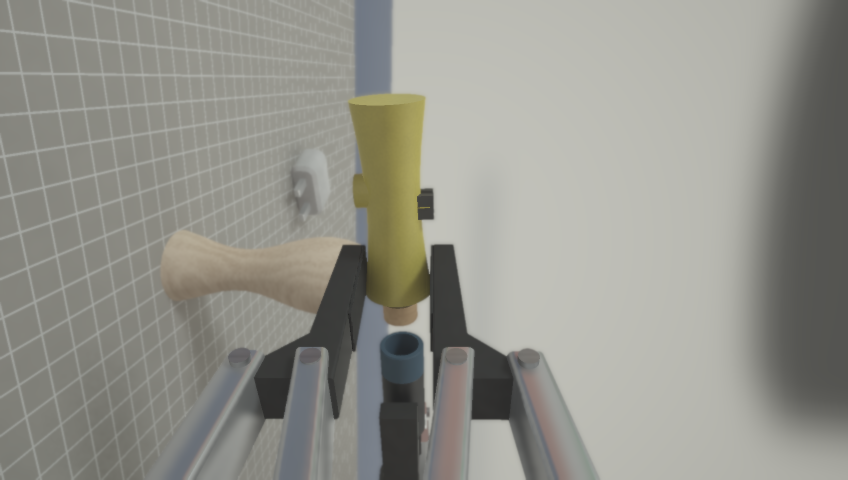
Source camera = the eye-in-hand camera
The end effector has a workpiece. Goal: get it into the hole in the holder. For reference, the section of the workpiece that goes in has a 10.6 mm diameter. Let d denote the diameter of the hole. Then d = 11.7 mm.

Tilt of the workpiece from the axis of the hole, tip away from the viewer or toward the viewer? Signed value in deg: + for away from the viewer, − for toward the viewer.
-5

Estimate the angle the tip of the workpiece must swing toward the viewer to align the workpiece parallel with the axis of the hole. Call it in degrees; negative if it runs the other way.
-5

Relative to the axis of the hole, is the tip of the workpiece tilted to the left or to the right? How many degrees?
right, 1°

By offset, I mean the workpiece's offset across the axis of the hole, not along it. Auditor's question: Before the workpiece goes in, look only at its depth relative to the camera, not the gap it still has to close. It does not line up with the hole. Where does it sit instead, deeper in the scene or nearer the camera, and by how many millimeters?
Nearer the camera, 10.1 mm

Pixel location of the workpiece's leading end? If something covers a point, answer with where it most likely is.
(400, 317)

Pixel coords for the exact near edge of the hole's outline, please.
(402, 355)

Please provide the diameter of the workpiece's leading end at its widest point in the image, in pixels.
33 px

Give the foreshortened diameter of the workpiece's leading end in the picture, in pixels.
17 px

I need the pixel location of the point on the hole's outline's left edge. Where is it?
(384, 345)

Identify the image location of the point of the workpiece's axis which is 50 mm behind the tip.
(390, 158)

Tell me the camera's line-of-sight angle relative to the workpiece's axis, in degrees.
58°

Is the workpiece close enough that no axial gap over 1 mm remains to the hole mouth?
no

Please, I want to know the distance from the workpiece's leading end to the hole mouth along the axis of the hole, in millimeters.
18.8 mm

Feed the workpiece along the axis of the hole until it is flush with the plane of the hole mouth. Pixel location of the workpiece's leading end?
(402, 364)
